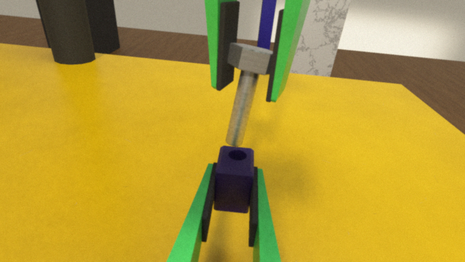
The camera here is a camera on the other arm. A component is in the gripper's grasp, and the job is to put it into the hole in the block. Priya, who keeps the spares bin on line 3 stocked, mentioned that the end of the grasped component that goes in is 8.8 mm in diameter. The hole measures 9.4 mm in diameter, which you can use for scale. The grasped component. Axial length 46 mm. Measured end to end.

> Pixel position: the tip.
(233, 142)

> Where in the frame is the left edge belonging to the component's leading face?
(226, 141)

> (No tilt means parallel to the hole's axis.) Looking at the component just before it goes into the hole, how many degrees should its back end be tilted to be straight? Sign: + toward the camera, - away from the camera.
+7°

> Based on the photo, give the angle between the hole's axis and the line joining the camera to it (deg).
56

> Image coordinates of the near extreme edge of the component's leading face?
(233, 146)

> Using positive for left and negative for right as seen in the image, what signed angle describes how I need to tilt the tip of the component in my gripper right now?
-7°

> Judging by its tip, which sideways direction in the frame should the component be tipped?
Right

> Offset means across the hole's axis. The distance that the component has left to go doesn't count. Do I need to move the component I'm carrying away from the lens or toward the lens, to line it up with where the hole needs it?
I need to move it toward the lens.

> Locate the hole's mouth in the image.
(237, 154)

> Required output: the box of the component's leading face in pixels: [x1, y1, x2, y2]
[226, 139, 241, 146]

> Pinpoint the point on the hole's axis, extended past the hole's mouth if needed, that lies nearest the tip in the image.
(238, 145)

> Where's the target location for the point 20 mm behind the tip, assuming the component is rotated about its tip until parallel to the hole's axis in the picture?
(236, 106)

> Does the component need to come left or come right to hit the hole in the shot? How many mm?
Right, 2.6 mm

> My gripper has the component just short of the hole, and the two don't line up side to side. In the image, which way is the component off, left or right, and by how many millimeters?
Left, 2.6 mm

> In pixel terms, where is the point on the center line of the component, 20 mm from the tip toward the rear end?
(242, 105)

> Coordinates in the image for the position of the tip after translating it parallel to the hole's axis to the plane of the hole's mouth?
(232, 151)

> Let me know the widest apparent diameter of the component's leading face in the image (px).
15

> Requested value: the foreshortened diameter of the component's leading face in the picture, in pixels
6
